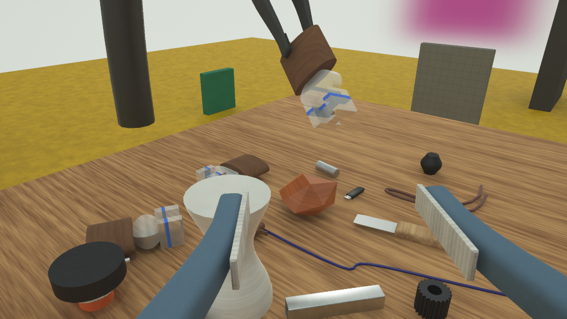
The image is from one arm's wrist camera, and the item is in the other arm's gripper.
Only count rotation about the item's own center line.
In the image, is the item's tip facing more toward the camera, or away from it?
Toward

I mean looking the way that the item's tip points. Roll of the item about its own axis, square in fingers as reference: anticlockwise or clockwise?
Anticlockwise

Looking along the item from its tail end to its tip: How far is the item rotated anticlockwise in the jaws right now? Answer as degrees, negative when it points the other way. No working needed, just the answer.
22
